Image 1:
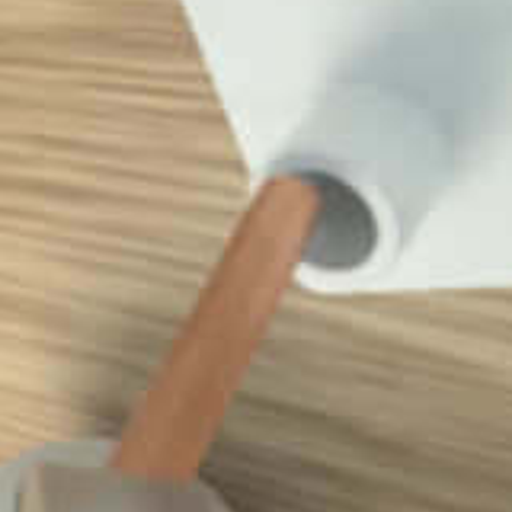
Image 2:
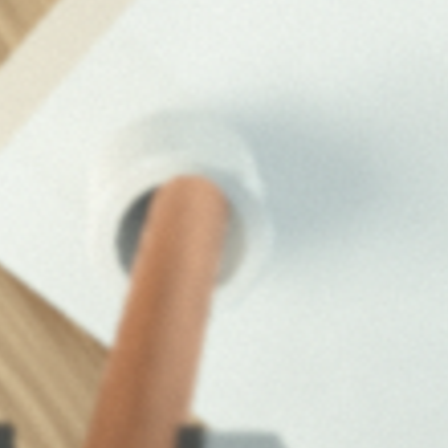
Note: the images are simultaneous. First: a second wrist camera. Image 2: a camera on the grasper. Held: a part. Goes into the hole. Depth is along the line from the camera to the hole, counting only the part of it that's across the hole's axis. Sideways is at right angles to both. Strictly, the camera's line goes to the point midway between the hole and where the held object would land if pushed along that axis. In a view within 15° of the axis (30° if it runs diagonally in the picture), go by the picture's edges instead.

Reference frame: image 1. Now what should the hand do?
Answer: Tilt the part's back end 9.1° left and 9.5° towards the camera, pivoting on its tip. Move the part 3 mm right. Then guide it straight in.
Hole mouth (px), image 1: [321, 222]
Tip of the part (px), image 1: [290, 201]
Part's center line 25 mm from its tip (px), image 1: [163, 443]
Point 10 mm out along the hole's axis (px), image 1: [268, 290]
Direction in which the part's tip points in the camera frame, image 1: [0.45, -0.74, 0.51]
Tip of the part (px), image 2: [190, 208]
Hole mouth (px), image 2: [180, 242]
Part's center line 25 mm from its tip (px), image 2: [141, 414]
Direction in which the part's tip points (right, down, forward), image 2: [0.16, -0.47, 0.87]
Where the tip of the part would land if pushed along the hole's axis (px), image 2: [190, 204]
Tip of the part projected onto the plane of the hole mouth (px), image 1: [294, 195]
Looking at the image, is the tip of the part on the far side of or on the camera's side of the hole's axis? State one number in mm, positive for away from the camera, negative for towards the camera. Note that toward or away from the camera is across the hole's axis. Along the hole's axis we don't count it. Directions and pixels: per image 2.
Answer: -3
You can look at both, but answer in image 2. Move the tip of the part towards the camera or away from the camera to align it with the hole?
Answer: Away
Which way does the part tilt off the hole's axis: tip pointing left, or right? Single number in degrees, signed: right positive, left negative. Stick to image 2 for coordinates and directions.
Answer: 10.9
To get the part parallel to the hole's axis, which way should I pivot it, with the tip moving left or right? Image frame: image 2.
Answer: Left
